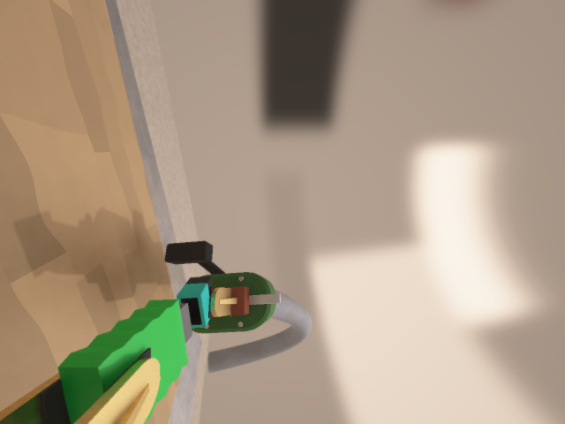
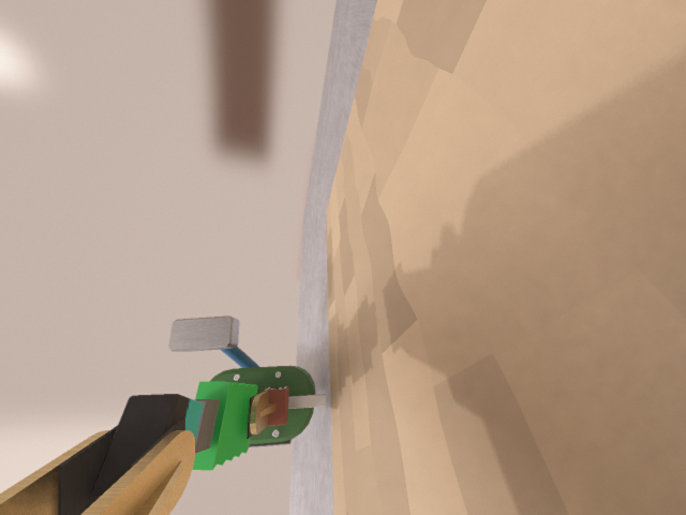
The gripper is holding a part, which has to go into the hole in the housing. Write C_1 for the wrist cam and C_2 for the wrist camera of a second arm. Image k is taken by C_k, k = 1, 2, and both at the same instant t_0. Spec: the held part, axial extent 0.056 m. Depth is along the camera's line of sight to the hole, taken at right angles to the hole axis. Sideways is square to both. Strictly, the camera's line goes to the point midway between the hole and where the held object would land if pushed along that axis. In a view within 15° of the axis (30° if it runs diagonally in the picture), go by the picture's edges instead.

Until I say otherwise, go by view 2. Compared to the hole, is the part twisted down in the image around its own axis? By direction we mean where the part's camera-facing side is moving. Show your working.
Across its leading end, its midline runs from (183, 451) to (196, 401)
Matched to the hole, that would run from (185, 451) to (195, 401)
So it's rolled about 4° down in the image
=> yes
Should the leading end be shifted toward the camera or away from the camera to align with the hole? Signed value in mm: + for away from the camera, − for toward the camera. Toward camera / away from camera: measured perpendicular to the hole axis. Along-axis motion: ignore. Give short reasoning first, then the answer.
View 2: leading end at (190, 425), hole at (172, 442)
View 1: leading end at (182, 318), hole at (191, 311)
Let g be the gap along the axis, d the offset away from view 2's camera, and s the offset downward in view 2
s ≈ -6.5 mm
In view 2 it looks 4.6 mm out along the axis: 0.43 g - 0.9 d - 0.05 s = 4.6
In view 1 it looks 5.2 mm out along the axis: 0.68 g - 0.48 d + 0.55 s = 5.2
Solving: g = 14.4 mm, d = 2.1 mm
=> -2.1
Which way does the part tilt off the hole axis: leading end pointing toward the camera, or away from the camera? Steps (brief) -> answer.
Leading end at (190, 425)
50 mm back along its center line: (238, 417)
If it were straight, that would be at (224, 431)
The difference has a component of 9.5 px toward the camera
At about 1.59 px/mm, that's 9.5 / 1.59 = 6.0 mm
Its back end leans asin(6.0 / 50) = 7° that way, so its leading end points away from the camera
=> away
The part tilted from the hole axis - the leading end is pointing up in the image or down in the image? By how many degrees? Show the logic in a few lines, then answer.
Leading end at (190, 425)
50 mm back along its center line: (238, 417)
If it were straight, that would be at (224, 431)
The difference has a component of 15.9 px up in the image
At about 1.94 px/mm, that's 15.9 / 1.94 = 8.2 mm
Its back end leans asin(8.2 / 50) = 9° that way, so its leading end points down in the image
=> down, 9°
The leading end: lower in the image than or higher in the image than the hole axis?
higher
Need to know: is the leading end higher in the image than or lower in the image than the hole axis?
higher
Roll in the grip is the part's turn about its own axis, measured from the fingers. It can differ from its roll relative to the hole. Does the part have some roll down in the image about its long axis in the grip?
yes
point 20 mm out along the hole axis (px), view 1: (178, 334)
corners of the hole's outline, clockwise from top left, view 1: (181, 298), (197, 298), (201, 324), (186, 325)
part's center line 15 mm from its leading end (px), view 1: (166, 335)
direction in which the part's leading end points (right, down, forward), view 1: [0.11, -0.12, 0.99]
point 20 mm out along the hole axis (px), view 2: (193, 443)
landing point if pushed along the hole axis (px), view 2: (175, 422)
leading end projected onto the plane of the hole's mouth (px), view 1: (192, 303)
